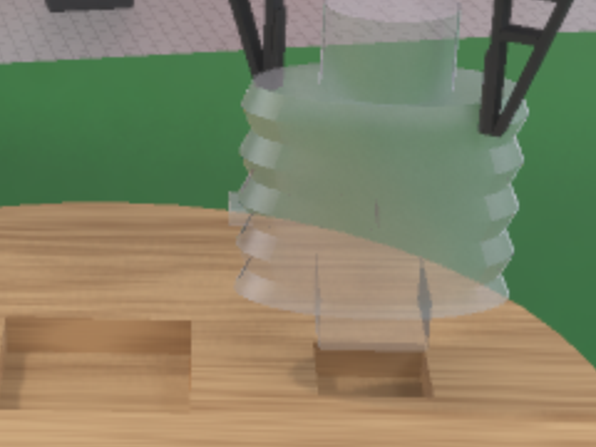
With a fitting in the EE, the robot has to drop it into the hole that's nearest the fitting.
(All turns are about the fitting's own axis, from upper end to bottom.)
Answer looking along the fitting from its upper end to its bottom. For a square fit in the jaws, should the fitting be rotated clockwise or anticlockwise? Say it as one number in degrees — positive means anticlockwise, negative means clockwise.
-27
